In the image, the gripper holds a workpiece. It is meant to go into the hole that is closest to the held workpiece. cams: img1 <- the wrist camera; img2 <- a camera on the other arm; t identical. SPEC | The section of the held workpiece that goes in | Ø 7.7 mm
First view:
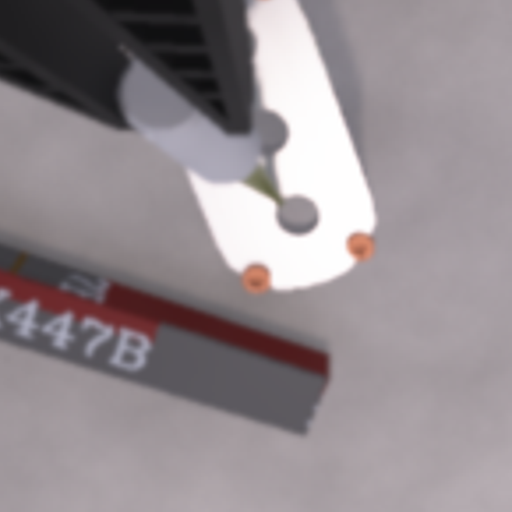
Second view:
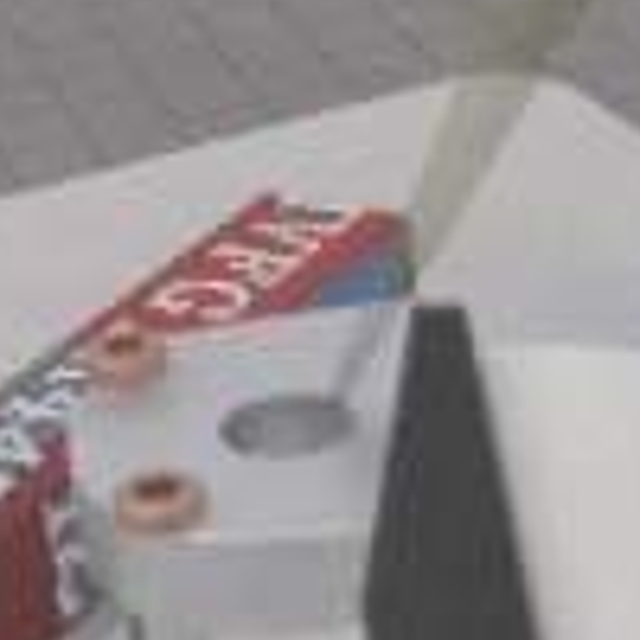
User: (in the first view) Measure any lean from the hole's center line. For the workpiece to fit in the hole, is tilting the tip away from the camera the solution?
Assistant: No
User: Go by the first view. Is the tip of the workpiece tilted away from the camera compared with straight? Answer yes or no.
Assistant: yes
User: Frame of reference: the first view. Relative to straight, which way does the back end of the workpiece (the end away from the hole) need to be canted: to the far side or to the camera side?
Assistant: Far side
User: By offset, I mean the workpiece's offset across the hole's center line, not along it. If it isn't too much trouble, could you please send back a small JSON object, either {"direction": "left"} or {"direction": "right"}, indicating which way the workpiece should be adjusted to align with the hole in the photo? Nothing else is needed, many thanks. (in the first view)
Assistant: {"direction": "right"}
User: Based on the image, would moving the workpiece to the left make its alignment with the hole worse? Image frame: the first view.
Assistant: Yes
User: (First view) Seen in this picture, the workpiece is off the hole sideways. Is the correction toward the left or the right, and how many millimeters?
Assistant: Toward the right, 4 mm
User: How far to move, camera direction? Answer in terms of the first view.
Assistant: 3 mm away from the camera.
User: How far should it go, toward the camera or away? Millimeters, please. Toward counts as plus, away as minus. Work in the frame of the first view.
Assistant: -3 mm
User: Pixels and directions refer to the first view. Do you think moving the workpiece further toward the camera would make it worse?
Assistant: Yes
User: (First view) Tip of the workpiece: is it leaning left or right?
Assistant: Right.
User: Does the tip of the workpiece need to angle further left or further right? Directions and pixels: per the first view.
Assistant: Further left
